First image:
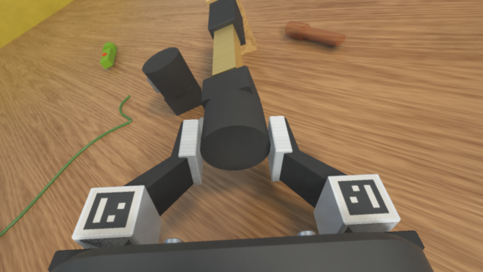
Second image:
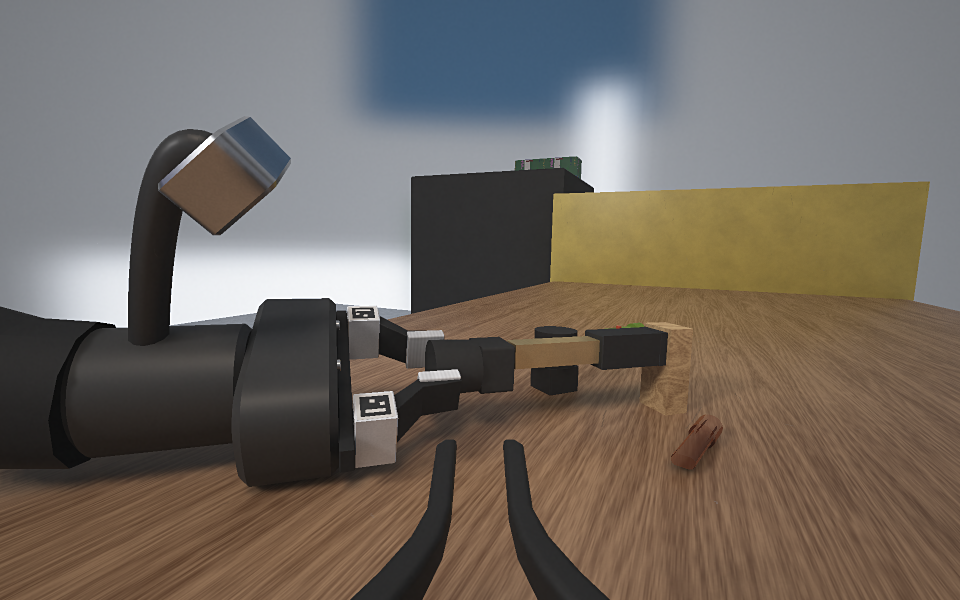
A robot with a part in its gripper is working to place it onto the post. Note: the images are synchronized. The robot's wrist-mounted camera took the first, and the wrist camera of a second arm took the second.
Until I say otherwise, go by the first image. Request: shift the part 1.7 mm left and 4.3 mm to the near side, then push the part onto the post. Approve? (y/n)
Yes. It's already straight, so go ahead.
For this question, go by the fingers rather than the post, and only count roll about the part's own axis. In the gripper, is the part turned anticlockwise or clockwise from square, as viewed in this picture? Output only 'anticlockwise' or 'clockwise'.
anticlockwise
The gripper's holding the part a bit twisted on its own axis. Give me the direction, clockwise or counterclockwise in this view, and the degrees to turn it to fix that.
Clockwise, 19°
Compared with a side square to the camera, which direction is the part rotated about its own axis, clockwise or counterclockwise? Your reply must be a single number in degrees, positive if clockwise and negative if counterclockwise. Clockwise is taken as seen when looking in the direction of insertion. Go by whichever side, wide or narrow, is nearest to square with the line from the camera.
-19
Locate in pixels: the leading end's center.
(232, 90)
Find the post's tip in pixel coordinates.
(228, 81)
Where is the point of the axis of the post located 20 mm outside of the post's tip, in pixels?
(229, 105)
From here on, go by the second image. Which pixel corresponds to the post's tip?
(510, 354)
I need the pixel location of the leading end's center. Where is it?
(505, 362)
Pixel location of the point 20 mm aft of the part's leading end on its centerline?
(471, 365)
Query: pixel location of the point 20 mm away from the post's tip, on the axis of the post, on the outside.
(476, 356)
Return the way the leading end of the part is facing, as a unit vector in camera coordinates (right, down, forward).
[0.95, -0.02, 0.31]
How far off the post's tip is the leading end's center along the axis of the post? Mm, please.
2.9 mm
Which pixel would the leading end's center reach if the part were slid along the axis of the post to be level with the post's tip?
(510, 362)
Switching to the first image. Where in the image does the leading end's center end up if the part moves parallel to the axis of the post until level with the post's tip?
(232, 87)
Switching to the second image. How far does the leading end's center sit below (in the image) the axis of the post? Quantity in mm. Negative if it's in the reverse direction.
4.5
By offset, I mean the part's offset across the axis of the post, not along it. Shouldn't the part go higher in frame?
Yes
